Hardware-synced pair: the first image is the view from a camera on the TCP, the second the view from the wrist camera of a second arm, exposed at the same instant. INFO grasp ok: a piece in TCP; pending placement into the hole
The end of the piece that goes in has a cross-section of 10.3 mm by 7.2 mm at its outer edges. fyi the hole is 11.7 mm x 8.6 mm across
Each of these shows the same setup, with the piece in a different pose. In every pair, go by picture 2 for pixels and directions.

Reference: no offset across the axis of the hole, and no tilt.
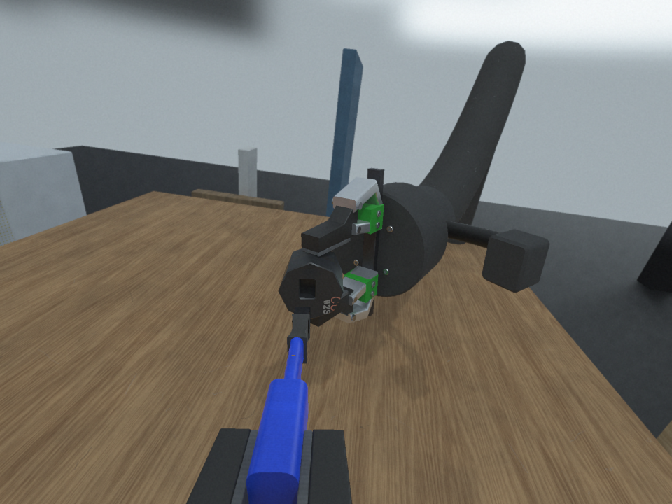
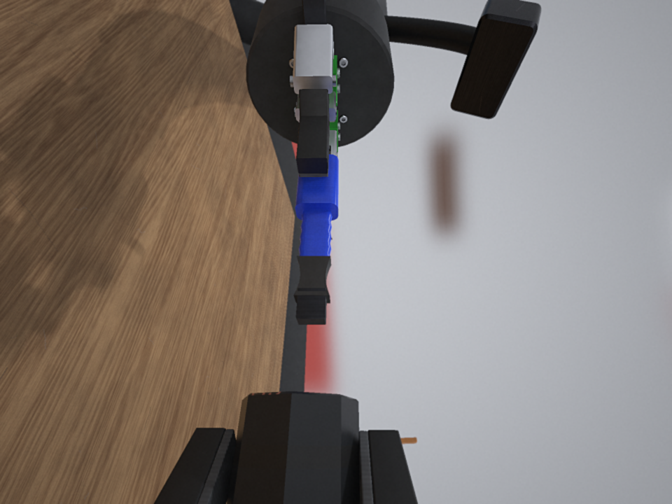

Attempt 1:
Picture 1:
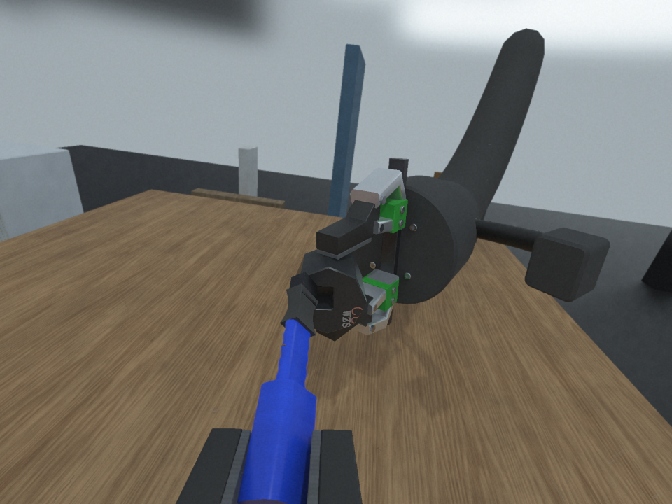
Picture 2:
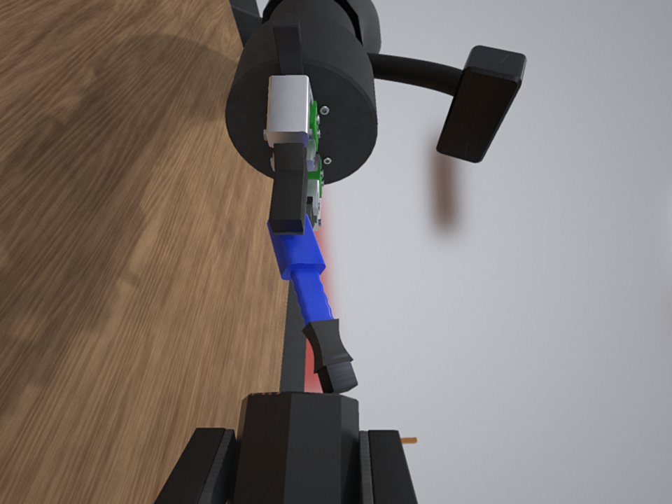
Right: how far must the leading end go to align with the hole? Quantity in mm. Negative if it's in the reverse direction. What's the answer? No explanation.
-11.2
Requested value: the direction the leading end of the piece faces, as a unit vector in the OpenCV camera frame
[0.31, 0.80, -0.51]

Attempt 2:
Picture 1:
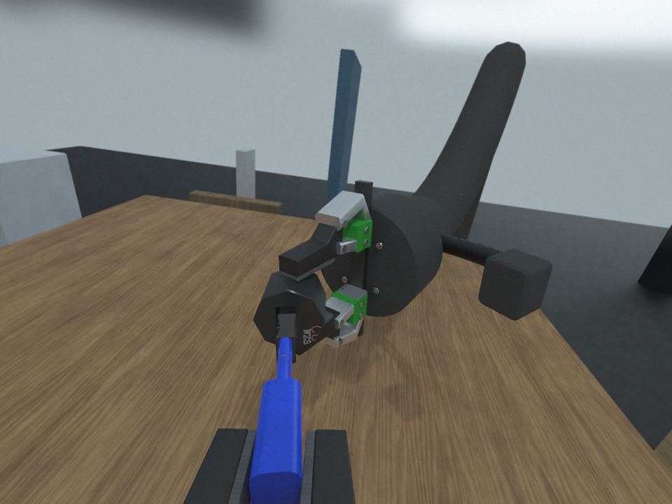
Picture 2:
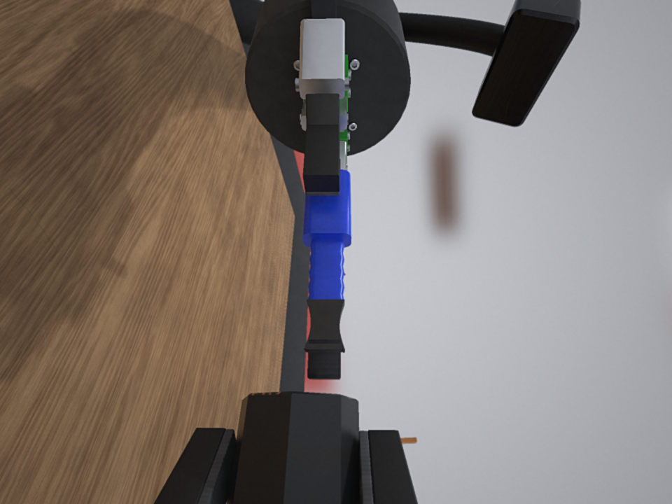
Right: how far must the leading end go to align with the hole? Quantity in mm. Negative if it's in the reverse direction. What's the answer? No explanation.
-5.2
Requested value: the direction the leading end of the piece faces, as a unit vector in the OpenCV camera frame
[-0.01, 0.91, -0.42]

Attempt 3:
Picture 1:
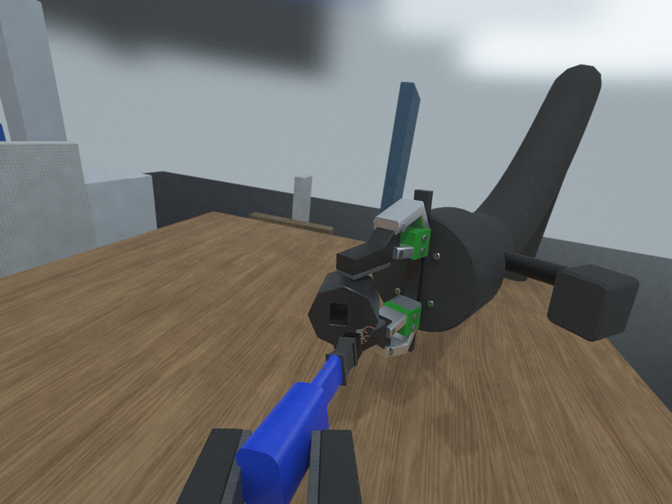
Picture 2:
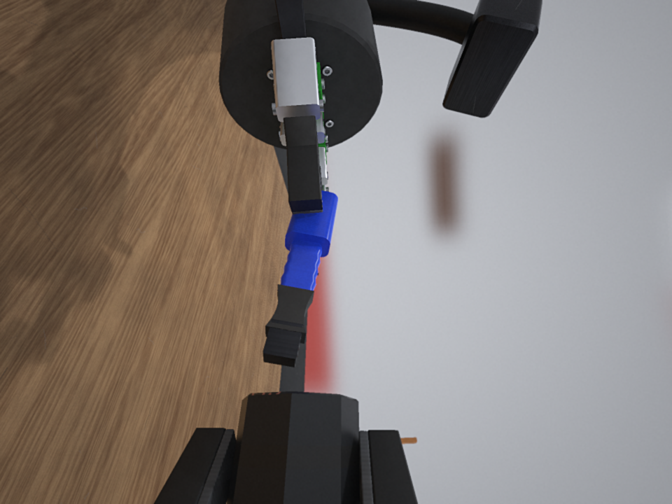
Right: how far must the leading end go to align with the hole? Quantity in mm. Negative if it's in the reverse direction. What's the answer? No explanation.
9.5
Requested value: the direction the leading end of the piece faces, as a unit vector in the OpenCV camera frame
[-0.11, 0.74, -0.67]

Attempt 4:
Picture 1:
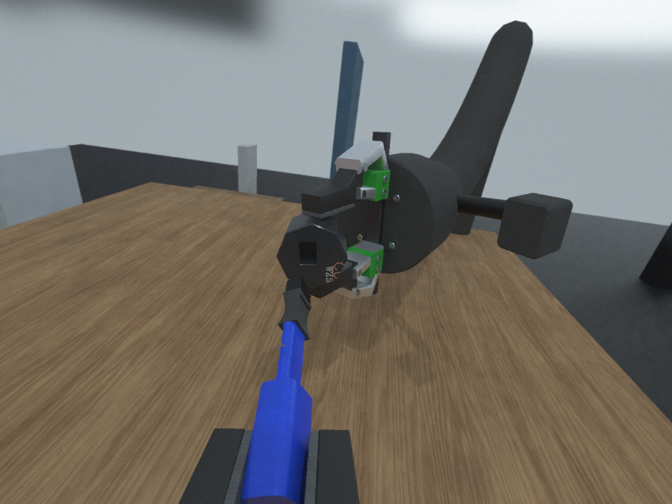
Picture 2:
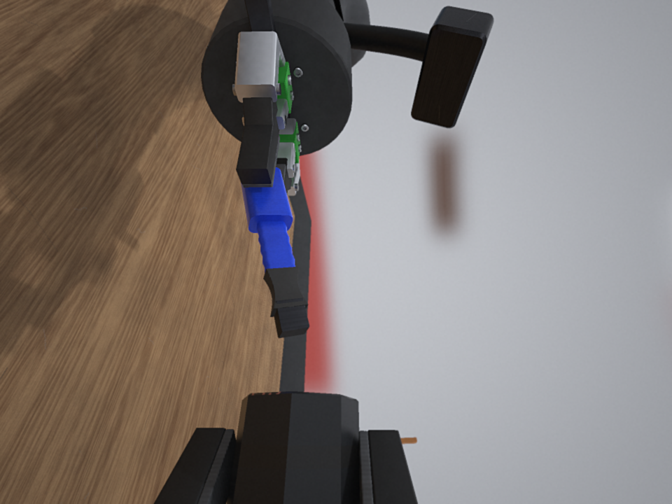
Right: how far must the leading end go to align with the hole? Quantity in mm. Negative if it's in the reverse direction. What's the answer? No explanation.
5.9
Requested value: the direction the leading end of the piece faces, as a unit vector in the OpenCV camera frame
[0.27, 0.83, -0.49]
